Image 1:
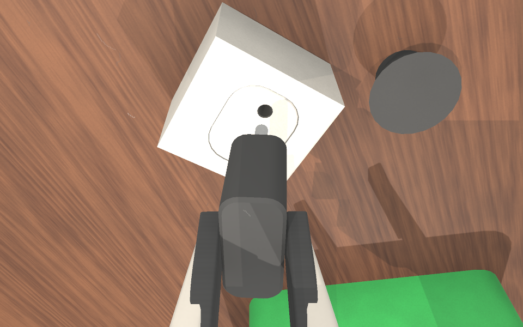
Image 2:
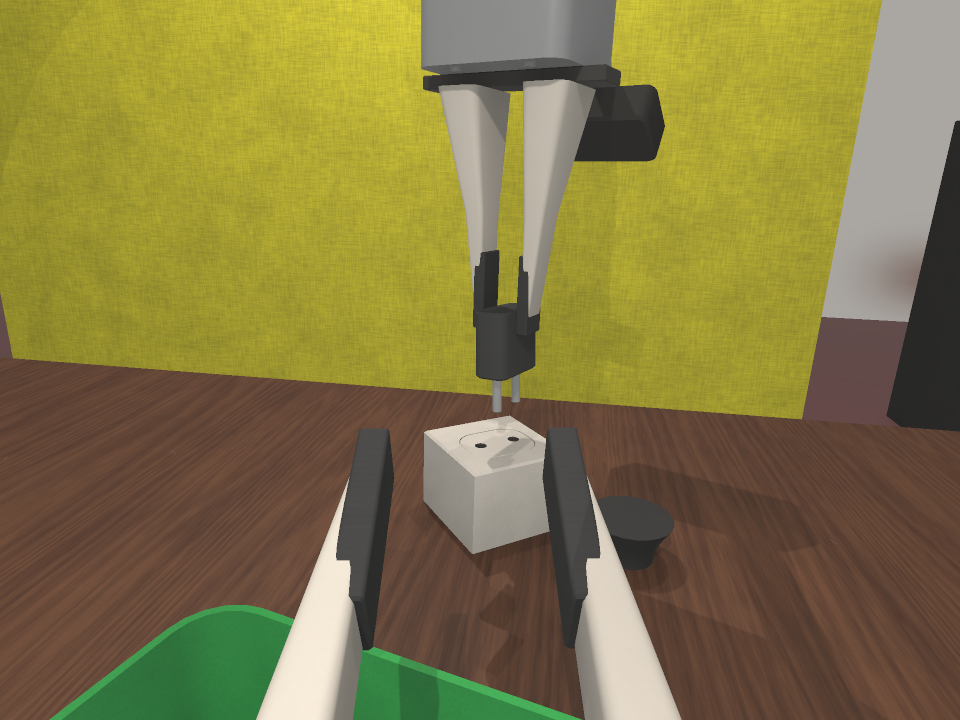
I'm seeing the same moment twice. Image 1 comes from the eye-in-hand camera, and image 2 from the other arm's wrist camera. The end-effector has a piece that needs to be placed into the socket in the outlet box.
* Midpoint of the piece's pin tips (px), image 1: (261, 152)
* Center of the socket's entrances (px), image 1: (252, 129)
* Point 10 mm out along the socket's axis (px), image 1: (252, 143)
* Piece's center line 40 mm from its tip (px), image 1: (254, 229)
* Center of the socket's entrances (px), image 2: (497, 442)
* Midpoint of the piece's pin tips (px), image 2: (506, 406)
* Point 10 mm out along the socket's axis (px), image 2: (498, 423)
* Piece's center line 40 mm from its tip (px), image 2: (506, 327)
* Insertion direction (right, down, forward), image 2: [-0.03, 0.96, 0.29]
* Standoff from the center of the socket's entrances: 19 mm
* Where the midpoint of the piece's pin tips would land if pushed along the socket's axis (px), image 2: (504, 442)
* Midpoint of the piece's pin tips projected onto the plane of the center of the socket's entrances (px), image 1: (260, 124)
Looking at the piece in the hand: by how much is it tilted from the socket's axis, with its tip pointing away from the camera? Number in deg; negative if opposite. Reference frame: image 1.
+2
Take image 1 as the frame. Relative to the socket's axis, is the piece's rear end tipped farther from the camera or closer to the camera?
Closer
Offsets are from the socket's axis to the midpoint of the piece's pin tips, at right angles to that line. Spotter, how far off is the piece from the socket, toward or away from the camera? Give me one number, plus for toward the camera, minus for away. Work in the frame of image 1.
+2 mm
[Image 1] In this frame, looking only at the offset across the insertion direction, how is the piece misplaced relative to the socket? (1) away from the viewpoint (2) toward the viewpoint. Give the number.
2
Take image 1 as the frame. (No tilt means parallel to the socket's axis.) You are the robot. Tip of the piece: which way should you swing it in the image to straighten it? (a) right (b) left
b
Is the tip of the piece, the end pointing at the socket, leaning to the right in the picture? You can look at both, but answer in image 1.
Yes
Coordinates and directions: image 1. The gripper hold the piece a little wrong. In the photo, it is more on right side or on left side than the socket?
Right side
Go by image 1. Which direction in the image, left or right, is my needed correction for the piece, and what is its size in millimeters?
Left, 3 mm
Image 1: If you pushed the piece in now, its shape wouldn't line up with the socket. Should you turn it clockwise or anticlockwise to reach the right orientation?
Turn it clockwise.
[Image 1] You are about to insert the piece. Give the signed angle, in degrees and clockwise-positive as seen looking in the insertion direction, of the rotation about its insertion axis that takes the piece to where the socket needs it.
+30°
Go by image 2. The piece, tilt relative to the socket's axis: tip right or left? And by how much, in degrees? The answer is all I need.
Right, 2 deg
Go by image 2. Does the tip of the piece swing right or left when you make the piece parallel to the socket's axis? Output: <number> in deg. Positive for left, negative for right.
+2
